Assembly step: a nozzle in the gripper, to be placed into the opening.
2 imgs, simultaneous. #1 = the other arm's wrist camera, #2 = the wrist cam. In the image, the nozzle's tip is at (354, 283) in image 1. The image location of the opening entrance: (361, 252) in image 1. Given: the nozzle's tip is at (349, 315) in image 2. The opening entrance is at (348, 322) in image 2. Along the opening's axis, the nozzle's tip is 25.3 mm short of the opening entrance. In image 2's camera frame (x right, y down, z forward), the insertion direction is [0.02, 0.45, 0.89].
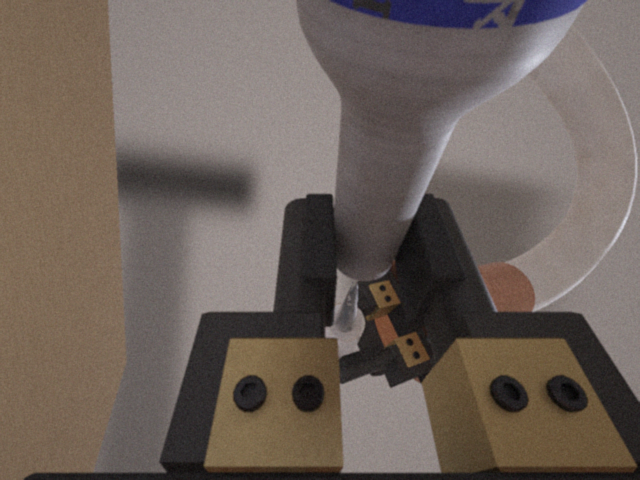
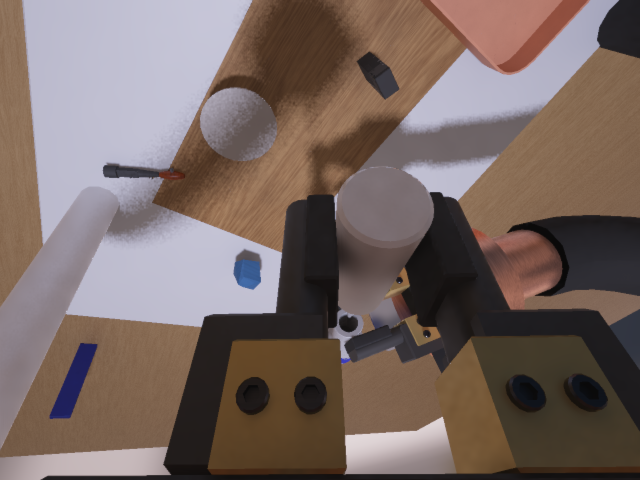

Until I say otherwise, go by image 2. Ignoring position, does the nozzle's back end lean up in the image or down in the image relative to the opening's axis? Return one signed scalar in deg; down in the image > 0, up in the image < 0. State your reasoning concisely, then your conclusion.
Tip at (349, 315)
50 mm back along its center line: (358, 286)
If it were straight, that would be at (358, 286)
The difference has a component of 0.1 px up in the image
At about 2.64 px/mm, that's 0.1 / 2.64 = 0.0 mm
Its back end leans asin(0.0 / 50) = 0° that way
So: 0
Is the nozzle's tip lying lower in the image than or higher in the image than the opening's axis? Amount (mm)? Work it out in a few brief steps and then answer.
Tip at (349, 315), opening at (348, 322)
Gap along the axis ≈ 25.3 mm
Pushed straight in, it lands at (346, 324)
Its miss has a component of 2.0 px down in the image
Scale that way ≈ 1.73 px/mm
Offset = 2.0 / 1.73 = 1.2 mm
So: lower, 1.2 mm
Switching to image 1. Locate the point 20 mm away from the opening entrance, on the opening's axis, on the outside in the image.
(354, 281)
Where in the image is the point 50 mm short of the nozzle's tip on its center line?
(344, 323)
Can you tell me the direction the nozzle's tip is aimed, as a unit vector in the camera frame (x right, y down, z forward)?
[0.00, -0.54, -0.84]
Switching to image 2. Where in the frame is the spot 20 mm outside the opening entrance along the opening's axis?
(350, 315)
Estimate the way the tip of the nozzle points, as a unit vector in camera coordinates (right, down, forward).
[0.03, 0.45, 0.89]
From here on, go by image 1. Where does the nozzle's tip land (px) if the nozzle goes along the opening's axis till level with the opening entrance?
(363, 248)
